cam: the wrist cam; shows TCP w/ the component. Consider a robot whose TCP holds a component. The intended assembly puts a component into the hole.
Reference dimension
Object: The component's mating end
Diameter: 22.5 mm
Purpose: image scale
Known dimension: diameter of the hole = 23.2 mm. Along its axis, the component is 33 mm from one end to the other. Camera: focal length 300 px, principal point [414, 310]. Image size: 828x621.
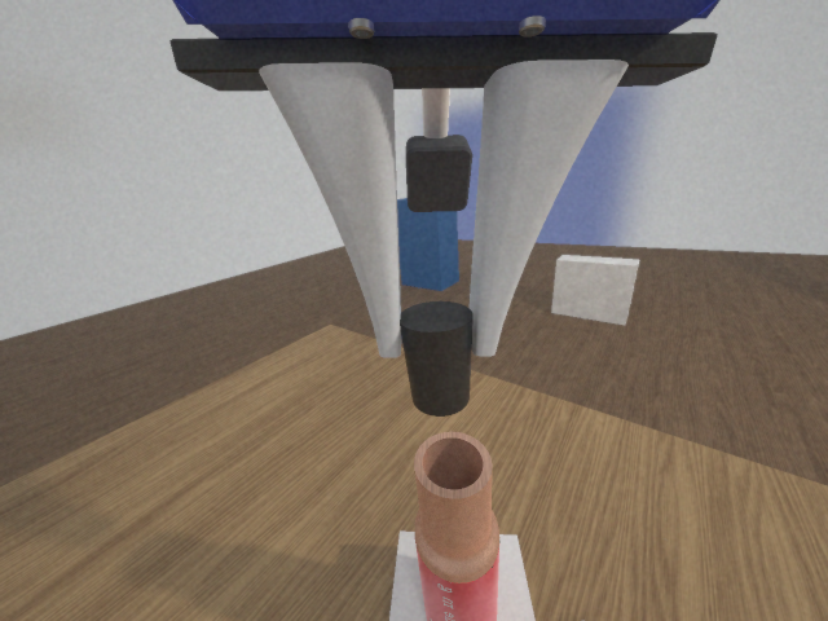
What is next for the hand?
Shift the component 2.9 mm to the right and 5.0 mm toward the viewer. Then push it straight in.
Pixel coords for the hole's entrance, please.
[452, 461]
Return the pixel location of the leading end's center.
[440, 395]
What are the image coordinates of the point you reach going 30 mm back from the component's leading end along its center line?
[435, 322]
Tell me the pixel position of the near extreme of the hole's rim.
[454, 489]
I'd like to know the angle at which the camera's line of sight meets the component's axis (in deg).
50.6 degrees
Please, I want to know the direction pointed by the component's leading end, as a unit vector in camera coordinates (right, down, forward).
[0.09, 0.91, 0.39]
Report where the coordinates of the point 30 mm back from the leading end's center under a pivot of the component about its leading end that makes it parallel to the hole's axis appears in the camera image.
[435, 322]
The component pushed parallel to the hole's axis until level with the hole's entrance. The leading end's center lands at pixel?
[444, 450]
